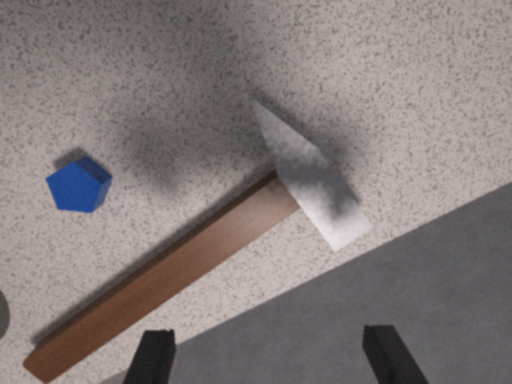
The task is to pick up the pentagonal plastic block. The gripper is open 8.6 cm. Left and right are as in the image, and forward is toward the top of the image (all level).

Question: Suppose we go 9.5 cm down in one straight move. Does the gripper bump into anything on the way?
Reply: Yes
